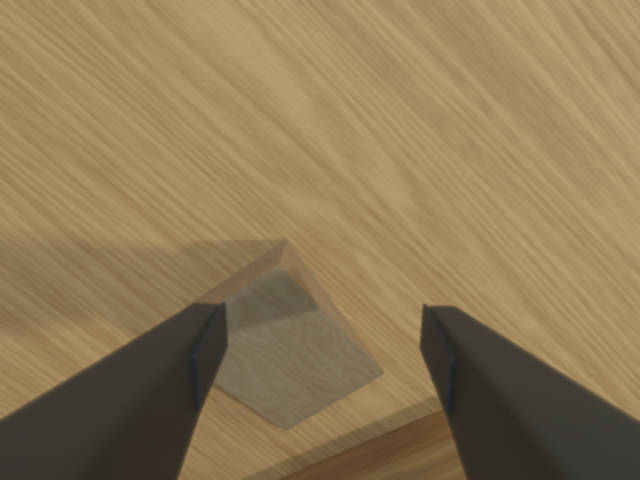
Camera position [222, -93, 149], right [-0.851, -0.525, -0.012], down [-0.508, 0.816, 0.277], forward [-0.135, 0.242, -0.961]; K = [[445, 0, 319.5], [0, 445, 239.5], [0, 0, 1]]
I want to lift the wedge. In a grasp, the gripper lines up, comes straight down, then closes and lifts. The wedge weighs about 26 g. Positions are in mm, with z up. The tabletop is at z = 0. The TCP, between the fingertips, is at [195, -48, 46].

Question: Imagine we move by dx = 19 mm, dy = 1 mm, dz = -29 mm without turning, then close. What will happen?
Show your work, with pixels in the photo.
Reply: Open fingertips: [192, 256] and [349, 258]
Their height above the table: 17 mm
Way in: clear.
The fingers overlap it by 9 mm from their tips.
They meet a corner or a slope.
That's too steep for friction to hold.
Answer: It slips out as the fingers close.
